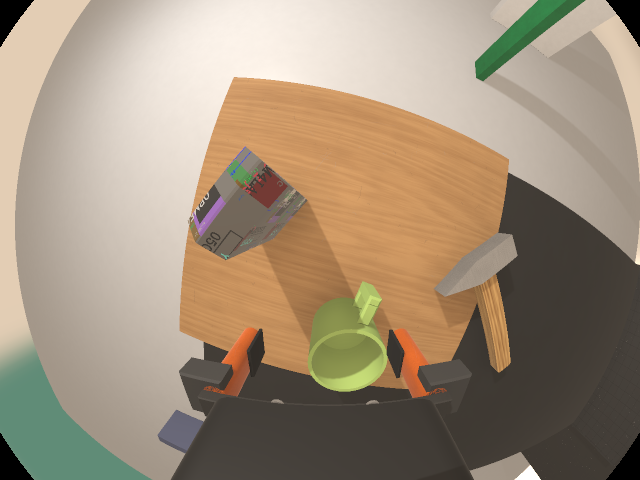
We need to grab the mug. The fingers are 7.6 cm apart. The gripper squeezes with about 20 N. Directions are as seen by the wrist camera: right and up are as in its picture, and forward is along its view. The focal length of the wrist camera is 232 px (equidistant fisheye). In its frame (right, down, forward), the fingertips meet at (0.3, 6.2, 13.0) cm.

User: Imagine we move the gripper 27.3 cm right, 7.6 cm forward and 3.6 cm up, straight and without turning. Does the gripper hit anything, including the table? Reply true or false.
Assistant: false

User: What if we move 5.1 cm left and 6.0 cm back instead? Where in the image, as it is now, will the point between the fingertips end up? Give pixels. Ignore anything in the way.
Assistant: (201, 394)

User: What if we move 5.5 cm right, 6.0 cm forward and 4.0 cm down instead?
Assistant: (384, 351)
